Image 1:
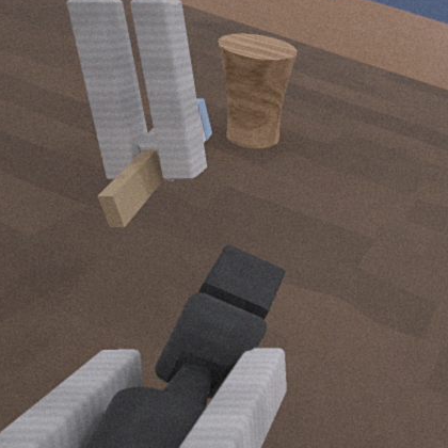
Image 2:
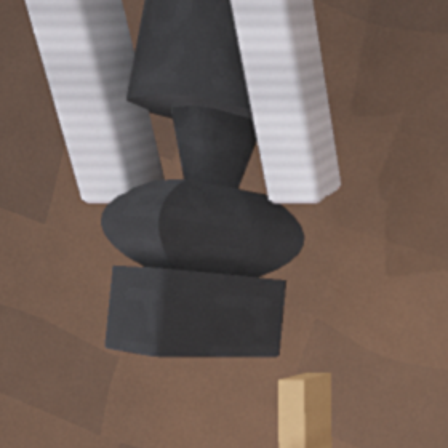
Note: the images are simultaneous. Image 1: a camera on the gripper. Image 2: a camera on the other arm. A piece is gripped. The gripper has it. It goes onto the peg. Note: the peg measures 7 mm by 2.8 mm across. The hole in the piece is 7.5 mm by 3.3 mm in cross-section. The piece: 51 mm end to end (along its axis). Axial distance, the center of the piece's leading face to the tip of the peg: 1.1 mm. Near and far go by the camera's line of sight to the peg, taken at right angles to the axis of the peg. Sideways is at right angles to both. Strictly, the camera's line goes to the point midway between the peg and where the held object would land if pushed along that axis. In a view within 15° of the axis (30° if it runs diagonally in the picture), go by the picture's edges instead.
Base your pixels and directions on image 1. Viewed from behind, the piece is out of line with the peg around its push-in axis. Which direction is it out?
Clockwise

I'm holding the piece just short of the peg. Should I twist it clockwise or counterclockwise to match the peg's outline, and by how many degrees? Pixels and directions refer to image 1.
Counterclockwise, 31 degrees.

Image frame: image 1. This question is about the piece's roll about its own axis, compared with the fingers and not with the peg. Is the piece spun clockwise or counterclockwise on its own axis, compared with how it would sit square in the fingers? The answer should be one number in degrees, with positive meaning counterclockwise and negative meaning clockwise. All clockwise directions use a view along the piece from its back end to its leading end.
-31

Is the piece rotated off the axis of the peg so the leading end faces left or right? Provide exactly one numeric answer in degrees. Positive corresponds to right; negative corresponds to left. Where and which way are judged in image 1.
2

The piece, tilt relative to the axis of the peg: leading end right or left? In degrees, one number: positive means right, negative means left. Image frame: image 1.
2

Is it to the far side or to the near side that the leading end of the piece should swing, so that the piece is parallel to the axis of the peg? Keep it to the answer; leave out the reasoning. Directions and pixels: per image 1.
far side

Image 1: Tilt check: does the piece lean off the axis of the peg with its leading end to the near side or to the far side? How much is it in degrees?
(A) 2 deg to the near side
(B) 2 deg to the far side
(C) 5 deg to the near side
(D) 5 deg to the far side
C

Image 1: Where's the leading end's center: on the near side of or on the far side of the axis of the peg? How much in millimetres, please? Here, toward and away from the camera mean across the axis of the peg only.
0 mm

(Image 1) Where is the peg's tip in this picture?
(111, 212)

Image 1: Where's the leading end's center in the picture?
(243, 281)

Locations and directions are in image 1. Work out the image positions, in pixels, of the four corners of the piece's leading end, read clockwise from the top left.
(227, 241), (287, 269), (257, 317), (201, 293)

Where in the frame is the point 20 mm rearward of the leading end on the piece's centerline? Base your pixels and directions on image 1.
(200, 365)

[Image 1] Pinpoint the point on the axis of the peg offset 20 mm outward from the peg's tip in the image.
(45, 285)

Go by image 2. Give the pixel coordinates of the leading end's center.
(195, 353)

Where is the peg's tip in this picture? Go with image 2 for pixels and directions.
(305, 376)

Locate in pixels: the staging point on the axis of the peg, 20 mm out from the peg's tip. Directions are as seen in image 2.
(303, 194)

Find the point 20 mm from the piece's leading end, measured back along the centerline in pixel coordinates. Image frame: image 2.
(210, 202)

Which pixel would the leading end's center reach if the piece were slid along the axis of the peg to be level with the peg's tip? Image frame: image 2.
(195, 361)

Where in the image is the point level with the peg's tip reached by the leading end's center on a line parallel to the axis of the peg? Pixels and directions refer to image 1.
(244, 278)

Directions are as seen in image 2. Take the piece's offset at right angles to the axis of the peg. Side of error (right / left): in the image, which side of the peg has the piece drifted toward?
Left

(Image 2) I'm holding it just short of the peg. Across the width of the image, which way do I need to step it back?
To the right.

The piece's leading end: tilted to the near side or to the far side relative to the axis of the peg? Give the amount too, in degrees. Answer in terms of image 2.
0 deg
